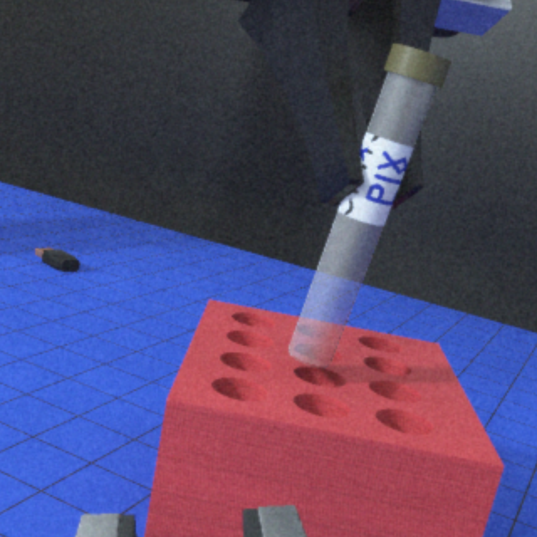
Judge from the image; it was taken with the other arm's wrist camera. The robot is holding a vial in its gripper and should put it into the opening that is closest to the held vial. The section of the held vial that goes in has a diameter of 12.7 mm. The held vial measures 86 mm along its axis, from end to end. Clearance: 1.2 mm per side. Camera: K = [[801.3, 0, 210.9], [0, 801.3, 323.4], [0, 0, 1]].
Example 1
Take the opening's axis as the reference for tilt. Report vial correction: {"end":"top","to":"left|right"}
{"end":"top","to":"left"}
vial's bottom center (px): (308, 359)
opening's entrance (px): (319, 376)
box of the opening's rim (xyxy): [294, 366, 346, 387]
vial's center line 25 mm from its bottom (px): (338, 277)
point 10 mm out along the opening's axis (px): (327, 343)
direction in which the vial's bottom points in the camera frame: [-0.29, 0.90, 0.32]
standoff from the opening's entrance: 5 mm
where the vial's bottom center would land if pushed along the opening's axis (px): (305, 374)
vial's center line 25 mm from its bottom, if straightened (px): (326, 274)
